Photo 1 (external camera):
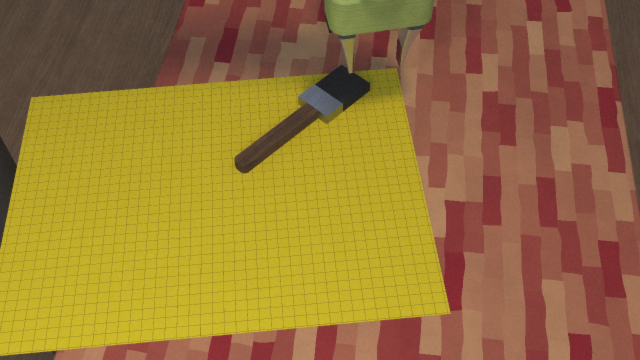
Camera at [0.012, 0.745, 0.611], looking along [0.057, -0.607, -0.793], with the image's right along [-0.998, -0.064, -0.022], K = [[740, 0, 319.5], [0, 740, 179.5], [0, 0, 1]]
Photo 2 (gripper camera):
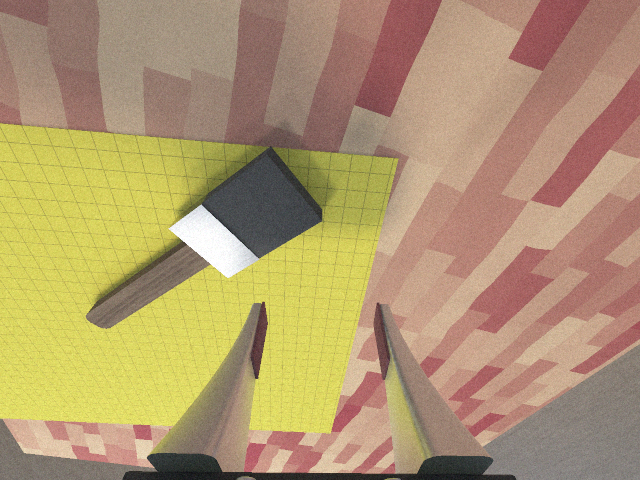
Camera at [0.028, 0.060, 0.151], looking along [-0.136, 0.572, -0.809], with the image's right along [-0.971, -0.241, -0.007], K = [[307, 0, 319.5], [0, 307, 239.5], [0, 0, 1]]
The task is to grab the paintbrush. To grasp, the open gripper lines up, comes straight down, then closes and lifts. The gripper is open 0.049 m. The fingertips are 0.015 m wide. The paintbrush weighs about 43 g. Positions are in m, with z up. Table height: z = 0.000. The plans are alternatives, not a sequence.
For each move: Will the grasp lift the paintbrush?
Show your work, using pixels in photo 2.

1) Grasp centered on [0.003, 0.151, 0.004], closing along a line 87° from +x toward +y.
Open fingertips: [314, 253] and [340, 183]
Their height above the table: 0.004 m
Way in: clear.
The fingers overlap it by 0.008 m from their tips.
They meet a corner or a slope.
That's too steep for friction to hold.
Answer: No.

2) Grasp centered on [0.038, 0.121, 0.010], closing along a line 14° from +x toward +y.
Open fingertips: [222, 161] and [323, 162]
Their height above the table: 0.010 m
Way in: clear.
The fingers overlap it by 0.002 m from their tips.
They meet a corner or a slope.
That's too steep for friction to hold.
Answer: No.

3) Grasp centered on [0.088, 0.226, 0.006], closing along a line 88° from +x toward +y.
Open fingertips: [174, 312] and [174, 261]
Their height above the table: 0.006 m
Way in: a finger hits the paintbrush at [182, 270].
Answer: No.

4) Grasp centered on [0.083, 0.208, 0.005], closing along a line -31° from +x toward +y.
Open fingertips: [146, 249] and [215, 290]
Their height above the table: 0.005 m
Way in: clear.
The fingers overlap it by 0.007 m from their tips.
Width at the pads: 0.019 m
Once gripped, the pads press on it head-on.
Weight: about 43 g
Center of mass: [201, 249], 0.025 m horizontally from the middle of where it's gripped
The pads can hold that.
Answer: Yes.

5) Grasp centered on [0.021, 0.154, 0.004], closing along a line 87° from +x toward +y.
Open fingertips: [285, 252] and [306, 181]
Their height above the table: 0.004 m
Way in: a finger hits the paintbrush at [291, 184].
Answer: No.
